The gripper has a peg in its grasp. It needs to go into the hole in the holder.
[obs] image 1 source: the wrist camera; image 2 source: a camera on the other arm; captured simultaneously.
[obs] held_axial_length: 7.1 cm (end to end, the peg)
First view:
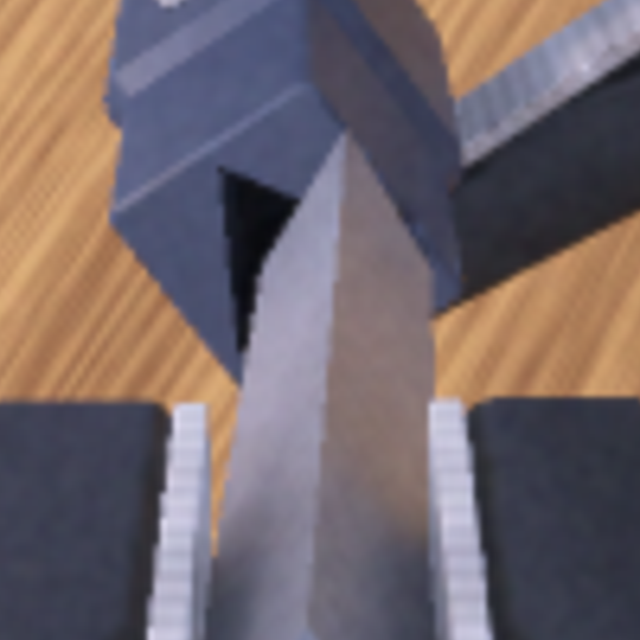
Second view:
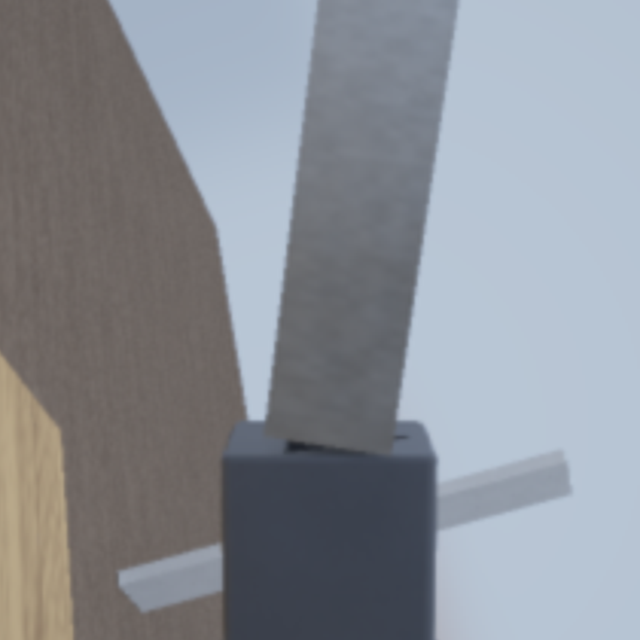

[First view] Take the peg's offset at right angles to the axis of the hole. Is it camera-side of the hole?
Yes.

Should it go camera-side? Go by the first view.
No.

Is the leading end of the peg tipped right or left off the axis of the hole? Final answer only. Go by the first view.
Right

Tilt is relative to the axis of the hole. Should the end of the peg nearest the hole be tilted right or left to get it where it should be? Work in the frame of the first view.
left

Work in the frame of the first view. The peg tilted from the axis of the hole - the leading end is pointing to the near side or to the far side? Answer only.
Far side

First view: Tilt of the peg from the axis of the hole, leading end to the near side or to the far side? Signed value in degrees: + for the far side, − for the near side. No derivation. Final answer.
7

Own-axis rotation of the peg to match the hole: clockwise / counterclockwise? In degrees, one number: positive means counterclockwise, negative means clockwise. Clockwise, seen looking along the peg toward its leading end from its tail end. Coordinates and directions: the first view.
35

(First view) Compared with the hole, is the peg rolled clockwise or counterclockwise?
Clockwise

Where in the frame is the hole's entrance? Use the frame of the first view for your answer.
(287, 255)

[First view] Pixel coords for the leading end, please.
(346, 221)

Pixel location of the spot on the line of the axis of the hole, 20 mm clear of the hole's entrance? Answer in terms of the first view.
(290, 407)

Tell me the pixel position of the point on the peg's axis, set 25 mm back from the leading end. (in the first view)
(337, 356)

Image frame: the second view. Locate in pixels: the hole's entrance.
(329, 437)

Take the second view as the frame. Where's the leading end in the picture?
(330, 437)

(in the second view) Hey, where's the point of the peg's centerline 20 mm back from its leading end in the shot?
(364, 187)

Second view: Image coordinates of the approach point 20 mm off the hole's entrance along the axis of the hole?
(329, 195)

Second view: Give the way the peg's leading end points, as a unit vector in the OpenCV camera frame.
[-0.13, 0.97, 0.22]

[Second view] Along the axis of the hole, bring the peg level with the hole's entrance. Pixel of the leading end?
(330, 448)

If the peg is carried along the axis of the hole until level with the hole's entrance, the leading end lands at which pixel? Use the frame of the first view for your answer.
(346, 215)

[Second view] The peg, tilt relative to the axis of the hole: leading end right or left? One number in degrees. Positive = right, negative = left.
-8

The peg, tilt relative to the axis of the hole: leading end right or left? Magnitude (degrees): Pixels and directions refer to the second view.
8° left
